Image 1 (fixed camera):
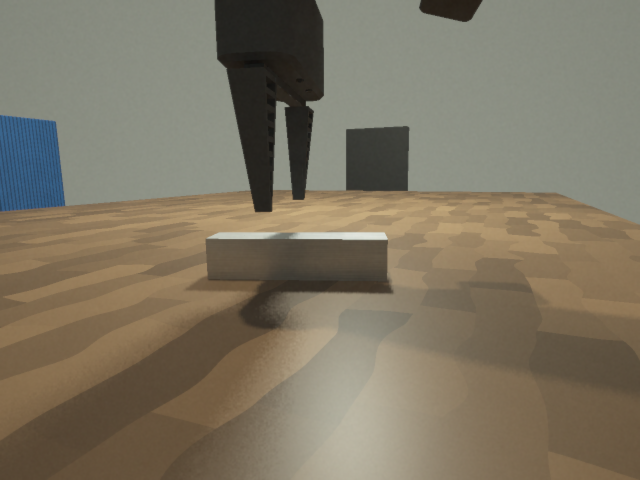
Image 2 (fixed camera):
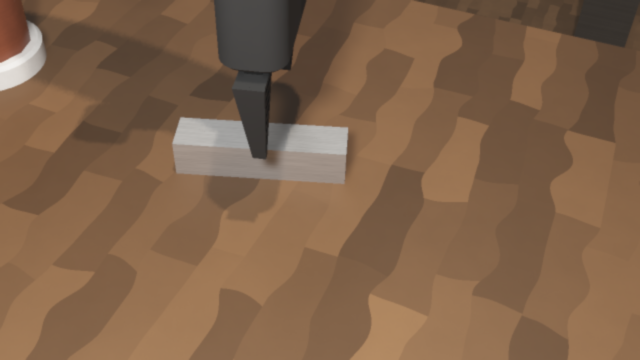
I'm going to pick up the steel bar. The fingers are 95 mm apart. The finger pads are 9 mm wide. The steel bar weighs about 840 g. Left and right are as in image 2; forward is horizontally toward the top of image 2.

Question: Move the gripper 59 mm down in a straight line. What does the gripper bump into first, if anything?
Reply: The table
